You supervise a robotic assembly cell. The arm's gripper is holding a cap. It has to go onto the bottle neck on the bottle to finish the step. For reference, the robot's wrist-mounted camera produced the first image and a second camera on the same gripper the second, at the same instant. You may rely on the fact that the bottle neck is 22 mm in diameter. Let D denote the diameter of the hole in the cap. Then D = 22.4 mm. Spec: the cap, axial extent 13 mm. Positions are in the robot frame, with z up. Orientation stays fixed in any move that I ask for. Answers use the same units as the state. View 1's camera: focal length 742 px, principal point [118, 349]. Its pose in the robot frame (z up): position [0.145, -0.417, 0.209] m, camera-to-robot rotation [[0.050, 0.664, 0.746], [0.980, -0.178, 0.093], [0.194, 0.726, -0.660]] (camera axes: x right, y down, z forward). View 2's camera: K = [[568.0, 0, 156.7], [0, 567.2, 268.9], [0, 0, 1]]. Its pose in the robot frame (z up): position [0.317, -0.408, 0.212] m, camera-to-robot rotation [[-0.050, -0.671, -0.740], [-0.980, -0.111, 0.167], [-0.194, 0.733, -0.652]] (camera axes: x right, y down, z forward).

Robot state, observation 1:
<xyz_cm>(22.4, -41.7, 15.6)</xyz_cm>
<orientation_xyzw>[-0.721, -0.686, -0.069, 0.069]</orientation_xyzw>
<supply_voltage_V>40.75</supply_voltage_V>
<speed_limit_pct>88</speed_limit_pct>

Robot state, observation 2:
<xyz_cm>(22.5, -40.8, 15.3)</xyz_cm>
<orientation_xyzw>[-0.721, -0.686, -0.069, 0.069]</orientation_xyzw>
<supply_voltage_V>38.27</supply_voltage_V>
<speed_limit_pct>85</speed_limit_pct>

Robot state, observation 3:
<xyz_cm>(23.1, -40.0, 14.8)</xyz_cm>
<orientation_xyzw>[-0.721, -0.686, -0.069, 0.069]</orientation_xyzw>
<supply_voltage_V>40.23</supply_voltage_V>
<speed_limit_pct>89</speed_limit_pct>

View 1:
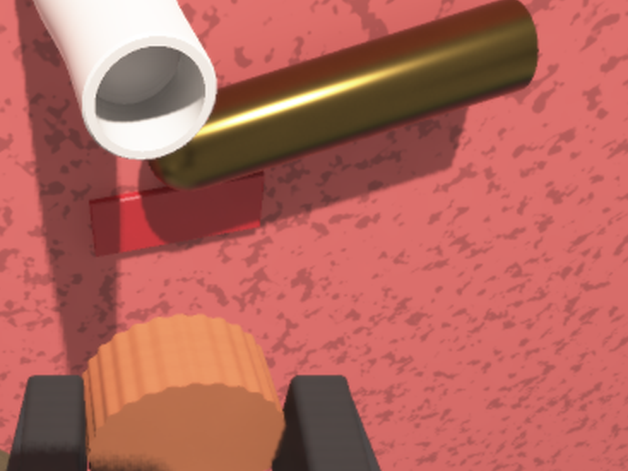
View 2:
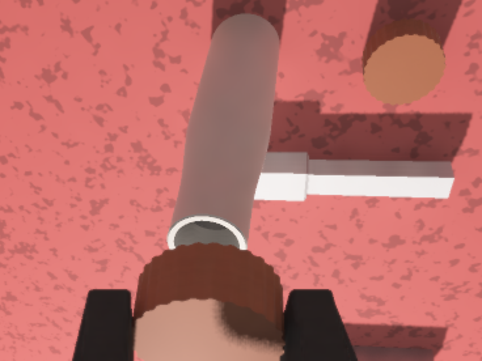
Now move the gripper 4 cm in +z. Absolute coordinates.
(23.1, -40.0, 18.8)
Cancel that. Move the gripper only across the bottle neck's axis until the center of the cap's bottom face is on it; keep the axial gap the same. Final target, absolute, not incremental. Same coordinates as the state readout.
(20.6, -39.5, 14.8)
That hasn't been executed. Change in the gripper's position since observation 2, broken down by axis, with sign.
(0.6, 0.8, -0.5)
